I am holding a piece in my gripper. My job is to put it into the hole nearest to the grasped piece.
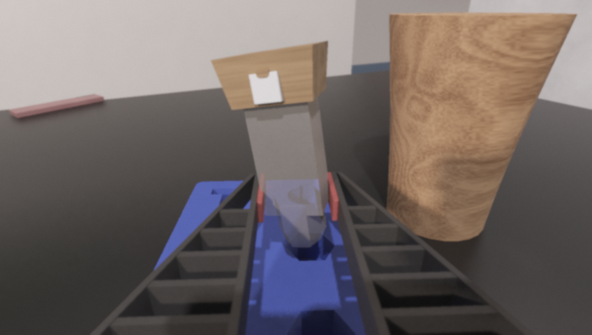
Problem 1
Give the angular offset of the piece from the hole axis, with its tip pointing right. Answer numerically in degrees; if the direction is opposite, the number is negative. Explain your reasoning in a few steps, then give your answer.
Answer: Tip at [304, 238]
50 mm back along its center line: [277, 76]
If it were straight, that would be at [305, 77]
The difference has a component of 28.1 px left
At about 3.91 px/mm, that's 28.1 / 3.91 = 7.2 mm
Its back end leans asin(7.2 / 50) = 8° that way, so its tip points right
Answer: 8

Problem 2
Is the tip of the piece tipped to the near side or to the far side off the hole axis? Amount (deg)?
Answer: 5° to the near side

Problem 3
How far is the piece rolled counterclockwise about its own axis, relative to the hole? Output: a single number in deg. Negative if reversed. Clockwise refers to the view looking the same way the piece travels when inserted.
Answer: -16

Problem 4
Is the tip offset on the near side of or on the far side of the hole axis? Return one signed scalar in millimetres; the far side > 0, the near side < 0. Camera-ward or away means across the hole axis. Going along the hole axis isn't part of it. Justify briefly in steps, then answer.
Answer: Tip at [304, 238], hole at [310, 246]
Gap along the axis ≈ 11.7 mm
Pushed straight in, it lands at [304, 267]
Its miss has a component of 21.3 px to the near side
Scale that way ≈ 1.96 px/mm
Offset = 21.3 / 1.96 = 10.9 mm
Answer: -10.9
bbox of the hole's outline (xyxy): [287, 233, 333, 261]
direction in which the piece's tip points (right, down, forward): [0.15, 0.92, 0.35]
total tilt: 9°
